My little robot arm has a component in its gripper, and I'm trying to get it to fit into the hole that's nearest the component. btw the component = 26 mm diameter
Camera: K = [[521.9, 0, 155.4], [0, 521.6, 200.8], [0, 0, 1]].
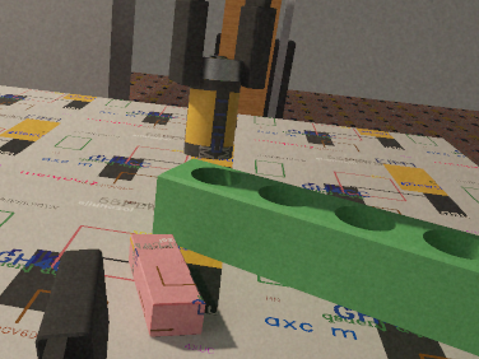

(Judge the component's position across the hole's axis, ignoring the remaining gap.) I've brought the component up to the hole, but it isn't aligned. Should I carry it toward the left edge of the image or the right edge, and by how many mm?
The right edge, 6.1 mm
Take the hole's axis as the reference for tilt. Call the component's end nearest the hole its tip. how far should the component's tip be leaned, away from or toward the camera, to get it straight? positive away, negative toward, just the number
+9°
